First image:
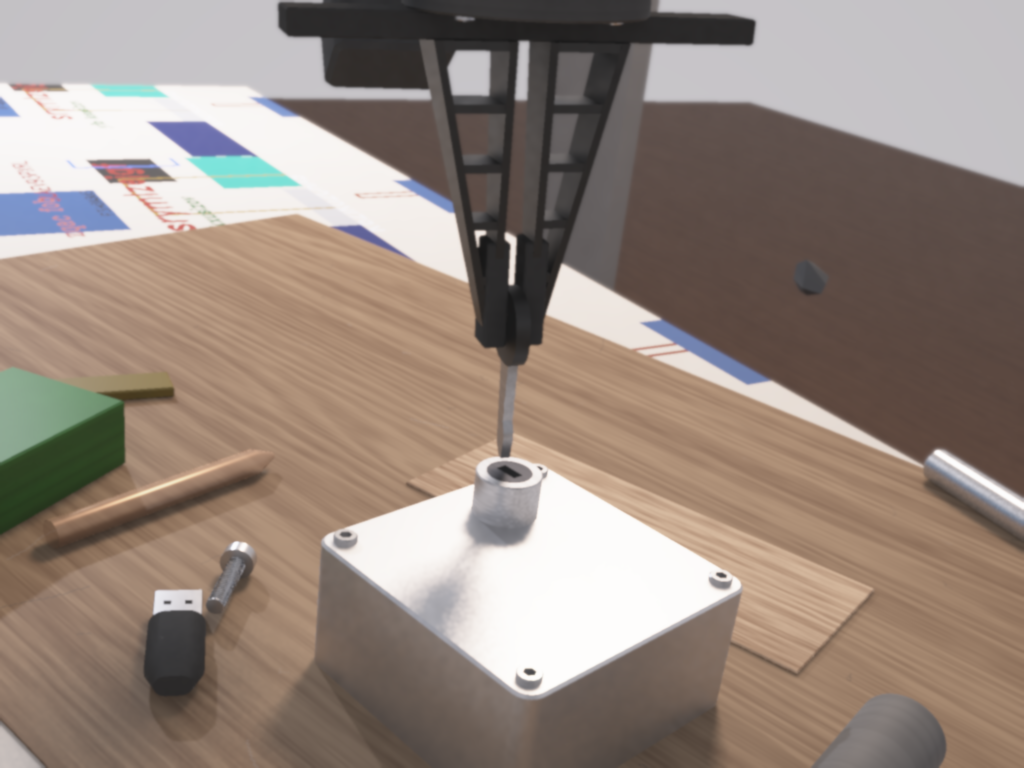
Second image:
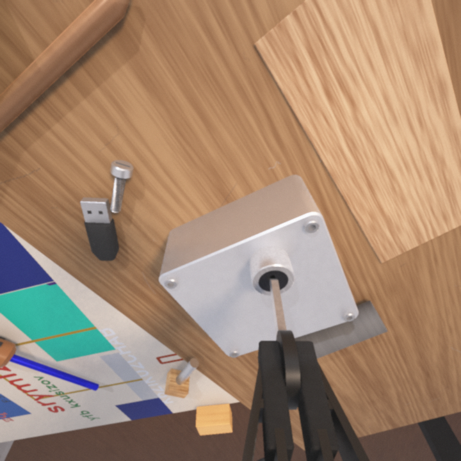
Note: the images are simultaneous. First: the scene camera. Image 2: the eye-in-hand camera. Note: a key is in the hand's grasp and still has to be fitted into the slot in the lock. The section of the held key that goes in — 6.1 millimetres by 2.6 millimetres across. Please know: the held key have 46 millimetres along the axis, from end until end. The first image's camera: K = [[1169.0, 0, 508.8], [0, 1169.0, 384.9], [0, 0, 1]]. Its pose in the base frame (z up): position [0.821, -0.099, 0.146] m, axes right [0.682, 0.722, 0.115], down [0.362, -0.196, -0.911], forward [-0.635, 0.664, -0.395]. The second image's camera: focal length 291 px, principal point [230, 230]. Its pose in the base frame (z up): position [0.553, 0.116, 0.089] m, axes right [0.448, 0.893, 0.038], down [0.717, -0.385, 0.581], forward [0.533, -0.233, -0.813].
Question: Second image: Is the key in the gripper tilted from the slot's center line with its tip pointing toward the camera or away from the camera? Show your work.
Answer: Tip at [273, 280]
30 mm back along its center line: [283, 349]
If it were straight, that would be at [288, 351]
The difference has a component of 2.7 px toward the camera
At about 1.85 px/mm, that's 2.7 / 1.85 = 1.5 mm
Its rear end leans asin(1.5 / 30) = 3° that way, so its tip points away from the camera
Final answer: Away
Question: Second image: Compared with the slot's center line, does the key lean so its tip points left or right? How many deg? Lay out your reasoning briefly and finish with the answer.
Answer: Tip at [273, 280]
30 mm back along its center line: [283, 349]
If it were straight, that would be at [288, 351]
The difference has a component of 4.6 px left
At about 3.31 px/mm, that's 4.6 / 3.31 = 1.4 mm
Its rear end leans asin(1.4 / 30) = 3° that way, so its tip points right
Final answer: Right, 3°
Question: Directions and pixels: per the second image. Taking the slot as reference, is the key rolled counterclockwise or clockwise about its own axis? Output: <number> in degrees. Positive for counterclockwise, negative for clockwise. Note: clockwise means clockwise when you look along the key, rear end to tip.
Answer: -26
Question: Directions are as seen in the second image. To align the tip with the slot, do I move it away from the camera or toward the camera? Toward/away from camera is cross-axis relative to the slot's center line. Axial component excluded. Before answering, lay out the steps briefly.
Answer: The second image: tip at [273, 280], slot at [273, 281]
The first image: tip at [504, 456], slot at [509, 471]
Let g be the gap along the axis, d the offset away from the second image's camera, and s the offset to the right in the second image
s ≈ 0.0 mm
In the second image it looks -0.3 mm out along the axis: 0.73 g + 0.69 d = -0.3
In the first image it looks 3.7 mm out along the axis: 0.89 g - 0.38 d + 0.26 s = 3.7
Solving: g = 2.7 mm, d = -3.3 mm
Final answer: Away
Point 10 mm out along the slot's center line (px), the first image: [514, 437]
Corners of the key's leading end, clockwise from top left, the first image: [498, 455], [508, 454], [510, 457], [500, 458]
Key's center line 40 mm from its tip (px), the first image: [512, 310]
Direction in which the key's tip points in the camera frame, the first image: [-0.05, 0.92, 0.38]
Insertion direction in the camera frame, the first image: [-0.12, 0.91, 0.39]
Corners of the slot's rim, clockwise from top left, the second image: [266, 277], [273, 274], [279, 285], [272, 287]
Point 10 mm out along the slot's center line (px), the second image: [277, 300]
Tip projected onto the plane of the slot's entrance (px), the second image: [272, 275]
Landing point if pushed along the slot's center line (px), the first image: [503, 465]
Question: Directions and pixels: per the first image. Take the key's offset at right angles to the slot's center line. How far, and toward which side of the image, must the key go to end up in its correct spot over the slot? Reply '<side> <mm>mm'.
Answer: right 1.9mm
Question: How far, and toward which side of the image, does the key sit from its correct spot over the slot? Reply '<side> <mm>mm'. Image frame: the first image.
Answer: left 1.9mm
